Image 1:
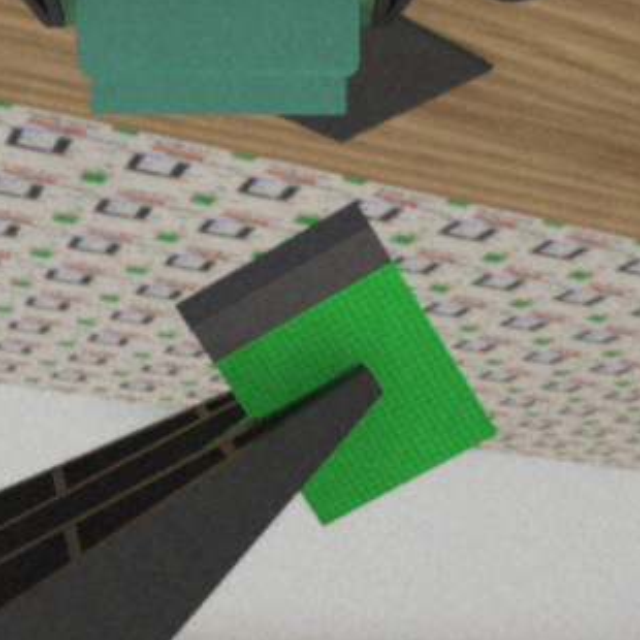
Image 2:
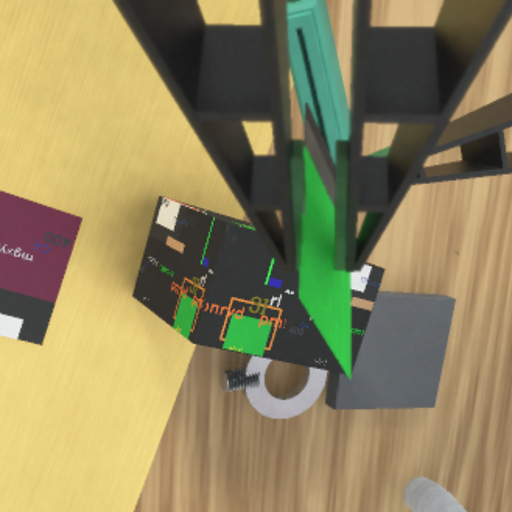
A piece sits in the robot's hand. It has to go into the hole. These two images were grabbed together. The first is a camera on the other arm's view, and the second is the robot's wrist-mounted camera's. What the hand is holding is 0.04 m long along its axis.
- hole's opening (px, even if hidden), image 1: (218, 112)
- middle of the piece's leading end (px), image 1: (263, 253)
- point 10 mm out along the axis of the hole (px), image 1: (218, 186)
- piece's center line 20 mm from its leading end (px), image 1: (338, 370)
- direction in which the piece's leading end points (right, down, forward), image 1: [-0.53, -0.82, -0.21]
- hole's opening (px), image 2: (315, 103)
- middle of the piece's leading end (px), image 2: (330, 157)
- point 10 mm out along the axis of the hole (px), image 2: (313, 115)
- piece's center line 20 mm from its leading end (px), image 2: (328, 243)
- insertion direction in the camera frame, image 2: [0.04, -0.51, 0.86]
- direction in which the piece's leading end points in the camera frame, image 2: [0.01, -0.89, 0.46]
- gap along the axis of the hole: 19 mm
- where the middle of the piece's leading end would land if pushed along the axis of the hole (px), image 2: (334, 131)
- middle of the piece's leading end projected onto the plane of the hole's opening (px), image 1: (264, 114)
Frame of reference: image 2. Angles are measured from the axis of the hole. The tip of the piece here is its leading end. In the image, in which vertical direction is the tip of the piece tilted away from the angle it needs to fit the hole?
Up
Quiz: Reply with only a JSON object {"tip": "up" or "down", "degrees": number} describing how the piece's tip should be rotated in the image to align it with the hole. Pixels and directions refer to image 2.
{"tip": "down", "degrees": 32.3}
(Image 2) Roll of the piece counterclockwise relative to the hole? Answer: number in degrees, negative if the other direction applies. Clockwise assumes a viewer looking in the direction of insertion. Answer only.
3.0
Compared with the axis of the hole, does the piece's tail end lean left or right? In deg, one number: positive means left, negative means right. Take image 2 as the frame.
-1.3
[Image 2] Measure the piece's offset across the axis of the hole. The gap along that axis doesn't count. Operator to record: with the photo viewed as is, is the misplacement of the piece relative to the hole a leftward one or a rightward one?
Rightward
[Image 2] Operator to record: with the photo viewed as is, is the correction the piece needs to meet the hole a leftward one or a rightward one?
Leftward
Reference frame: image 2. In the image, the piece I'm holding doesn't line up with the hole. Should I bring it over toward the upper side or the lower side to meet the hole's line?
upper
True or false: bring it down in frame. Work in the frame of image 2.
False
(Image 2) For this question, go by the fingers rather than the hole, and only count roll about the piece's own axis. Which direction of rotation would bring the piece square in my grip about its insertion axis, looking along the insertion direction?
Clockwise
